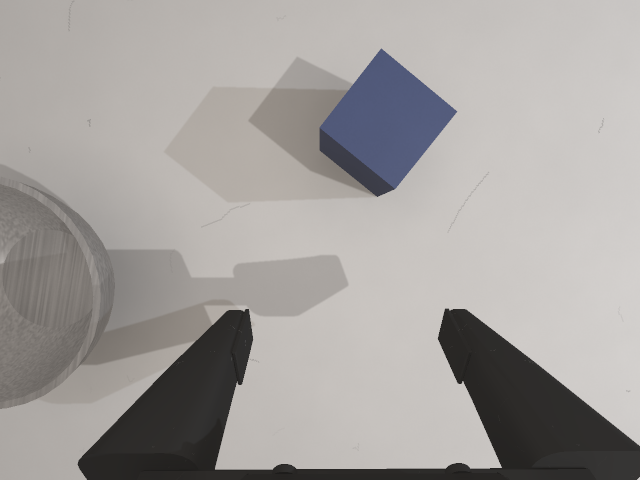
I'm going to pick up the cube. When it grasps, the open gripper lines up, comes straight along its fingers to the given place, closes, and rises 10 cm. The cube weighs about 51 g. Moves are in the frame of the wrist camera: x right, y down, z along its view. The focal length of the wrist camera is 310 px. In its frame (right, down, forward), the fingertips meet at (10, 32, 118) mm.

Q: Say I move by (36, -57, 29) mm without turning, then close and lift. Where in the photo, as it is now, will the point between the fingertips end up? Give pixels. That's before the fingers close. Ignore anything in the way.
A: (416, 187)

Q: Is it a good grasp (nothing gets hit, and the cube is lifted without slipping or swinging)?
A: No
